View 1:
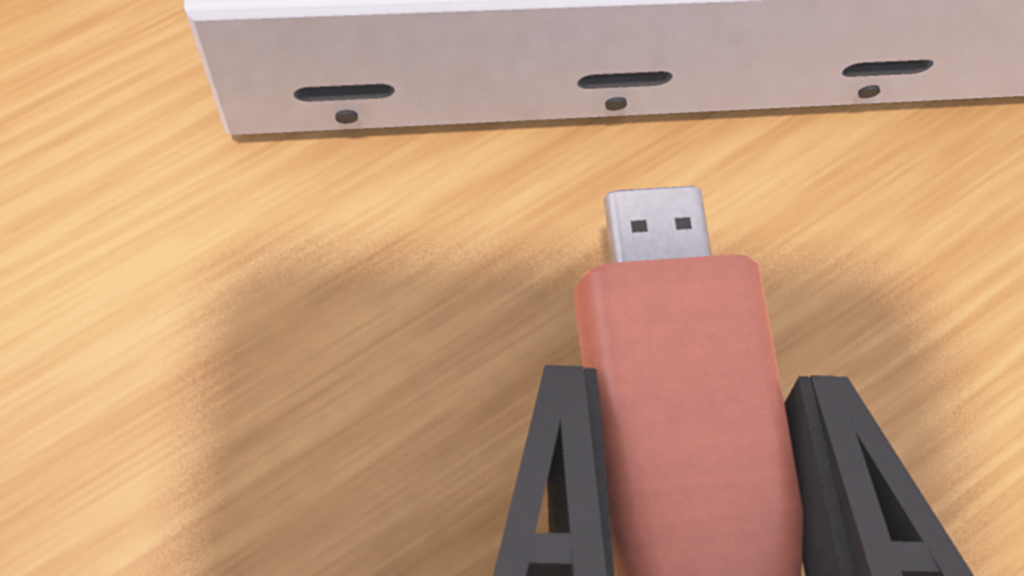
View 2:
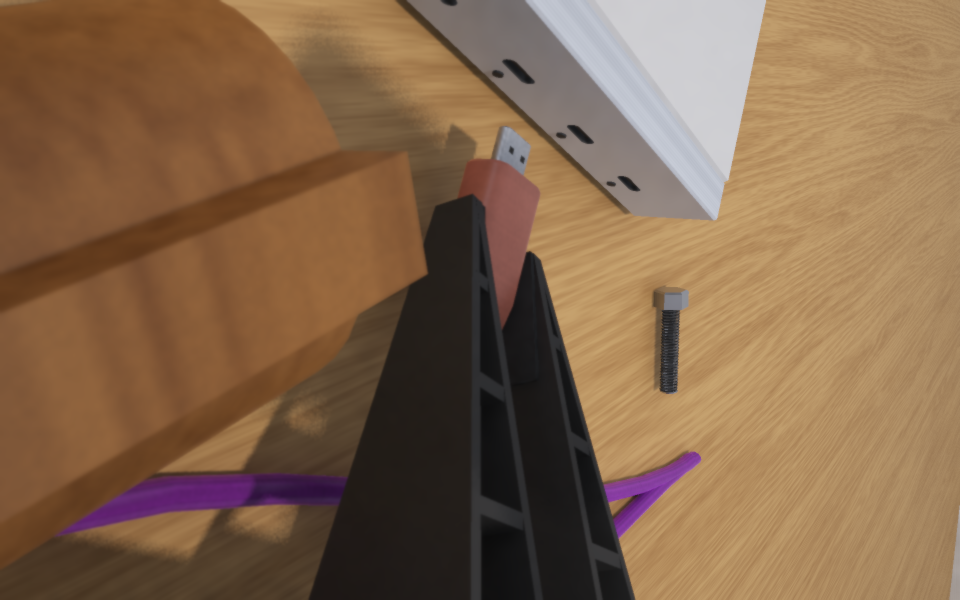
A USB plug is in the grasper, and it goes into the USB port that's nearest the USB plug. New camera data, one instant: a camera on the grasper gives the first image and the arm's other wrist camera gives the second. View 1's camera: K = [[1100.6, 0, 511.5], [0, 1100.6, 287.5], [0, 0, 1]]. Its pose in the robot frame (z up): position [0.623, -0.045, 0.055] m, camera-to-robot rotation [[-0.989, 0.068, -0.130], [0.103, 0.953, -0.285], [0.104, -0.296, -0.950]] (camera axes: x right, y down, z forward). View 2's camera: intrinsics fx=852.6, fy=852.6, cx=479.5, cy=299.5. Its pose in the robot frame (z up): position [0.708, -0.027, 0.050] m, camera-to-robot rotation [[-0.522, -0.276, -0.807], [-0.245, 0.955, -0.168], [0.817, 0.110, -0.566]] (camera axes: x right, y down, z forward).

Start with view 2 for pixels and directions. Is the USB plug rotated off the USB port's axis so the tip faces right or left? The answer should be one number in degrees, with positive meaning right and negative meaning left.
0

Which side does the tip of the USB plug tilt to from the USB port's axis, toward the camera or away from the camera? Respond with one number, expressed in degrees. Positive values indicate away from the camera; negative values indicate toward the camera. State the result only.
0

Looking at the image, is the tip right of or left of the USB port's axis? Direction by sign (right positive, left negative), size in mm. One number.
2.1

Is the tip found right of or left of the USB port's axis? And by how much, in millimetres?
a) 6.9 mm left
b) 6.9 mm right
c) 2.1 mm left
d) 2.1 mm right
d

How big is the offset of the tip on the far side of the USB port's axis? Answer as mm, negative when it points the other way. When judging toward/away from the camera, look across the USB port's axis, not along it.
-1.3

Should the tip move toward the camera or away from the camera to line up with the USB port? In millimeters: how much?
Away, 1.3 mm

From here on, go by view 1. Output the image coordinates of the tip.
(652,192)

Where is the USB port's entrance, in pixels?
(624,80)

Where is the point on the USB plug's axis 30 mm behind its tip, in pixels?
(708,565)

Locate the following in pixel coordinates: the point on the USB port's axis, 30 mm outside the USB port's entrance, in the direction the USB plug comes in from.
(674,418)

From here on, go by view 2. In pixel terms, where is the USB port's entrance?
(518,72)

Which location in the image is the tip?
(515,136)

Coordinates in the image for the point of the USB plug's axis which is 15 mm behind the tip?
(493,221)

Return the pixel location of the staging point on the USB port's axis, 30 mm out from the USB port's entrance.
(474,240)

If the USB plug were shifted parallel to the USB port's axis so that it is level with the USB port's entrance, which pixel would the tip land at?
(532,71)

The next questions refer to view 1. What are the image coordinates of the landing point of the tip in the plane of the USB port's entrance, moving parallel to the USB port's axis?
(633,66)
